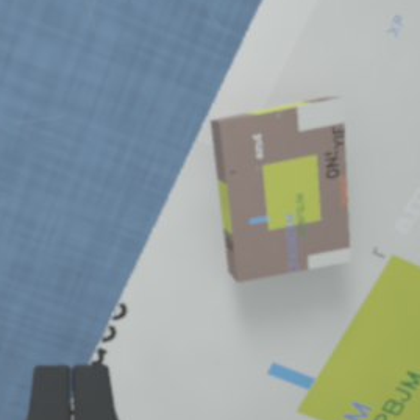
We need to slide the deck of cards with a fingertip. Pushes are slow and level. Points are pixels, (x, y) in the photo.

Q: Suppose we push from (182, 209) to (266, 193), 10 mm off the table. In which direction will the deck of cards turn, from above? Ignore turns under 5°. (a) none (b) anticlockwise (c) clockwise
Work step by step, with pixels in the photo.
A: In the photo, it goes mostly right.
The center of mass is at (281, 191).
The push's line passes through the center of mass.
Pushing right, through the center of mass, slides it with almost no turn.
Answer: a
